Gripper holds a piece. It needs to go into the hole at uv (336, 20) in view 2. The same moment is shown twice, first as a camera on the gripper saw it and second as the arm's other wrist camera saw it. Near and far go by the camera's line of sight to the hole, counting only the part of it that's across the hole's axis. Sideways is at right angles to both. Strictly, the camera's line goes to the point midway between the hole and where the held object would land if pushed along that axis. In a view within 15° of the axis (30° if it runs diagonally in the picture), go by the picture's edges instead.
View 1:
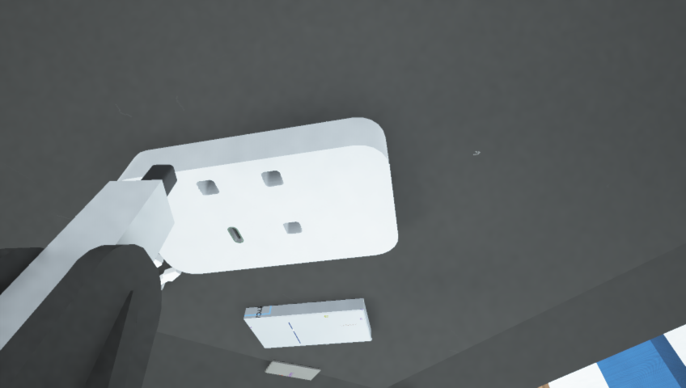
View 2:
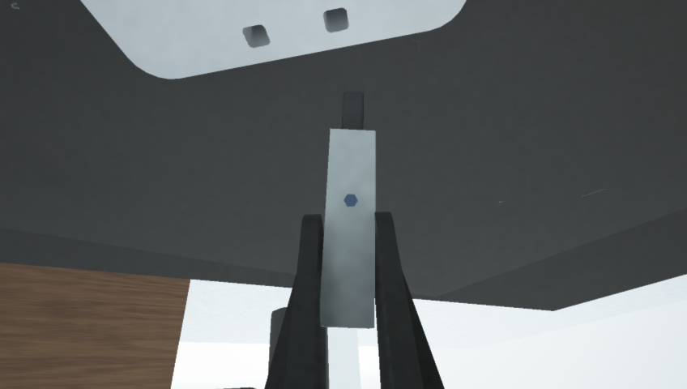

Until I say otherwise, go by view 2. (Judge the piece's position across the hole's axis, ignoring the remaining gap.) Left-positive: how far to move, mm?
3.1 mm
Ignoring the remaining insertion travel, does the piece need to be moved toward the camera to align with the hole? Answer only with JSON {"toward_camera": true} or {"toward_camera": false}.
{"toward_camera": true}
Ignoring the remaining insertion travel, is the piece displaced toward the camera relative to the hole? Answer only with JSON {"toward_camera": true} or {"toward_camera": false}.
{"toward_camera": false}
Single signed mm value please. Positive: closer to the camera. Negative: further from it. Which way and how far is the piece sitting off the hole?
-17.2
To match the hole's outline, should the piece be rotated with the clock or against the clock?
against
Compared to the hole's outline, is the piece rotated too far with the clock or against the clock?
with
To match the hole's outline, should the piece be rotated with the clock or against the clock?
against
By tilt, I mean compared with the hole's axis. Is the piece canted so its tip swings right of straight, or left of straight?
Right
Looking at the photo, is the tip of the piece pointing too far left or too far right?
It's pointing too far right.
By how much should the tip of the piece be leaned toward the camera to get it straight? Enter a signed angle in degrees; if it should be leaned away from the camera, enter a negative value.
-9.8°
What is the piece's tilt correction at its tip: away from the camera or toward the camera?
The tip needs 9.8° away from the camera.
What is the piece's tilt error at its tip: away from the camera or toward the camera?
The tip is off by 9.8° toward the camera.
